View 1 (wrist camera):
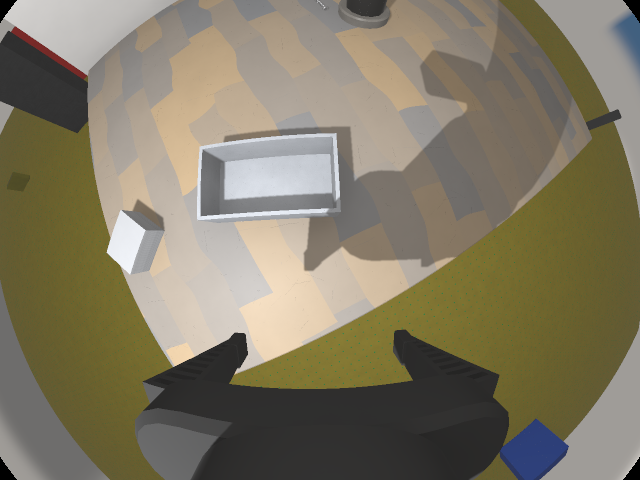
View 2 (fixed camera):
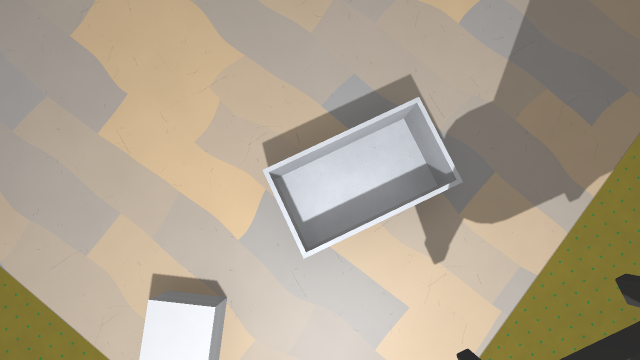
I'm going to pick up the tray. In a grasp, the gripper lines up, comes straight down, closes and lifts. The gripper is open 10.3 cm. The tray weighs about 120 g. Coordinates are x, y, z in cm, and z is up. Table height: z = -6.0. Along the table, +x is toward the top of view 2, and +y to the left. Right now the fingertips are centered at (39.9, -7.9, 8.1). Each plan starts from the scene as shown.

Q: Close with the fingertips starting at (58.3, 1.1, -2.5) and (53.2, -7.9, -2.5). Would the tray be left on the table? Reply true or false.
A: true

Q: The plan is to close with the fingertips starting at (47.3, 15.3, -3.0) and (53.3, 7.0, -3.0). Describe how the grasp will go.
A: A finger hits the tray on the way in.

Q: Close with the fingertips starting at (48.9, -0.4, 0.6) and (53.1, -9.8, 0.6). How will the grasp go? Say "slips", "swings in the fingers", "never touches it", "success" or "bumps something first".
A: never touches it

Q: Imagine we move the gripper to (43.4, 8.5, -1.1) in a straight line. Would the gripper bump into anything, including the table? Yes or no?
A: Yes

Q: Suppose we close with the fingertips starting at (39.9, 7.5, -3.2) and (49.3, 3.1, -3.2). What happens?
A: It's held firmly, and lifts cleanly.

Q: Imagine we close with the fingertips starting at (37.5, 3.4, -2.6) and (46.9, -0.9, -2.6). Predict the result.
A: A finger hits the tray on the way in.
